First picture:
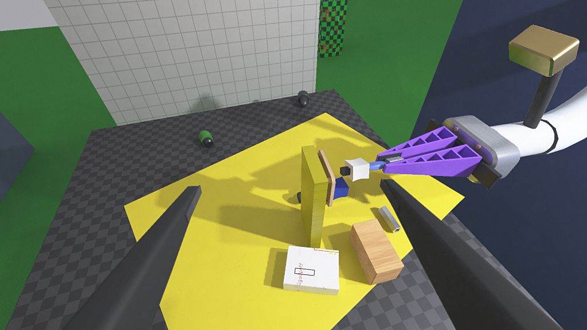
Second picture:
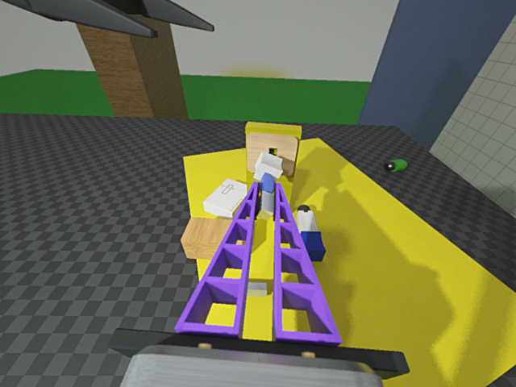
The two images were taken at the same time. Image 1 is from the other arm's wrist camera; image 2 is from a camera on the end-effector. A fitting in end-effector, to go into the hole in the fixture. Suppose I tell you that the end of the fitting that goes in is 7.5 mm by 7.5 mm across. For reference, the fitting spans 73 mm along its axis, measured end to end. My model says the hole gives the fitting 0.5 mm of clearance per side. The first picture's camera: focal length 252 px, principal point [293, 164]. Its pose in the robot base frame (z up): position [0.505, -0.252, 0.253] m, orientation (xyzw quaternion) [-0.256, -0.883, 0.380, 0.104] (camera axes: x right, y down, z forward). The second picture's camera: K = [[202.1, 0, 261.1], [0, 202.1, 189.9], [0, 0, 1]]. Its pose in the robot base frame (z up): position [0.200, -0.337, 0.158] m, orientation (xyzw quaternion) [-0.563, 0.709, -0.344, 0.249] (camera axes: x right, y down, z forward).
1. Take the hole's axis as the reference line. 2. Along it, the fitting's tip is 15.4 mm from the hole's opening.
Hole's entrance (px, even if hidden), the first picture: [326, 173]
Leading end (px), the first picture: [341, 171]
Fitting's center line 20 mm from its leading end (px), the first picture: [358, 168]
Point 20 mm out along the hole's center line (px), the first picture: [344, 170]
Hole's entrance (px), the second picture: [272, 151]
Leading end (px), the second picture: [268, 157]
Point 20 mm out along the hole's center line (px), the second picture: [271, 162]
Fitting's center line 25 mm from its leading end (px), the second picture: [267, 173]
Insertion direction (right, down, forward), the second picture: [0.12, -0.63, 0.77]
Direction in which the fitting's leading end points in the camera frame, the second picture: [0.06, -0.66, 0.75]
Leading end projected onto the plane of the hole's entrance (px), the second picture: [270, 149]
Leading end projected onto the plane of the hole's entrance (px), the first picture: [327, 173]
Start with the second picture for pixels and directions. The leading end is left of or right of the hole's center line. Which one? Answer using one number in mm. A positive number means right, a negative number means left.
-3.1
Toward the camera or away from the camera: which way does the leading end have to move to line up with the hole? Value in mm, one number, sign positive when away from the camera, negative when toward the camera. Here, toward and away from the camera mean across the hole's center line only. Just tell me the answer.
2.1
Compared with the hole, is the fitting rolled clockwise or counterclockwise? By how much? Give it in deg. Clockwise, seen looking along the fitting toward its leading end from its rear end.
Unclear from this view: somewhere between 39.0 degrees clockwise and 4.0 degrees clockwise. A closer look or another angle would help.
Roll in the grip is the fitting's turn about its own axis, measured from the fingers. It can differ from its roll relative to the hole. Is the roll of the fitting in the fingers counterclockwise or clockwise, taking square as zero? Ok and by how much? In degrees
Hard to tell from this view: probably between 26.0 degrees clockwise and 10.0 degrees counterclockwise. I'd look again from closer, or from another side.
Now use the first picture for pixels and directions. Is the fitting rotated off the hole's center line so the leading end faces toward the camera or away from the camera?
Toward
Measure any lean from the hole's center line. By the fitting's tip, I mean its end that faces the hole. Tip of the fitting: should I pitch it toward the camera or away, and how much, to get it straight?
Away, 3.6°
